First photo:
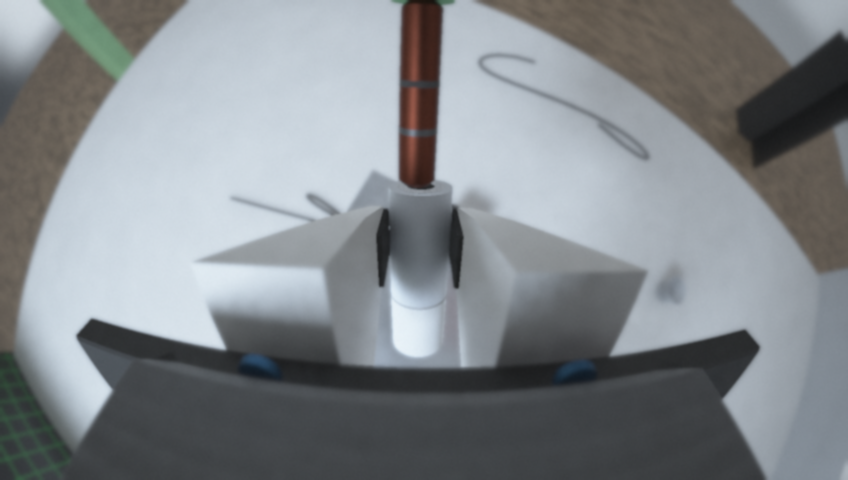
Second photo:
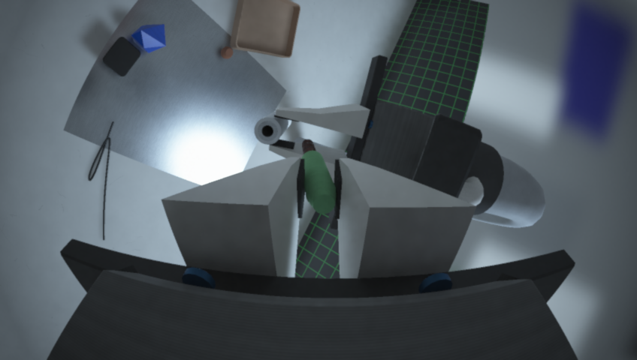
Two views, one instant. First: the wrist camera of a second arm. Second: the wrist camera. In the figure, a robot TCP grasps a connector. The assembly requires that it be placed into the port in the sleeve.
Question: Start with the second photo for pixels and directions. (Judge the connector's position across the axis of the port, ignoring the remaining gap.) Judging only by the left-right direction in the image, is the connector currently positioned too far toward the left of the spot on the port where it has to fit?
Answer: No
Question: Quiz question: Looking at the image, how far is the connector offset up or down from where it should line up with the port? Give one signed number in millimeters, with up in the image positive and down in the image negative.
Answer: -6 mm
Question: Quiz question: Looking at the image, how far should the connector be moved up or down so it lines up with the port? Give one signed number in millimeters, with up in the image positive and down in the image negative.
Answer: +6 mm
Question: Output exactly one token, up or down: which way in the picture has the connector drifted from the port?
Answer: down
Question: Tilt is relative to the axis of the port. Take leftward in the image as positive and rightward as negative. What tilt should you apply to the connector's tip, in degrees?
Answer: -7°
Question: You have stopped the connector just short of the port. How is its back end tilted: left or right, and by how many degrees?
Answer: Right, 7°
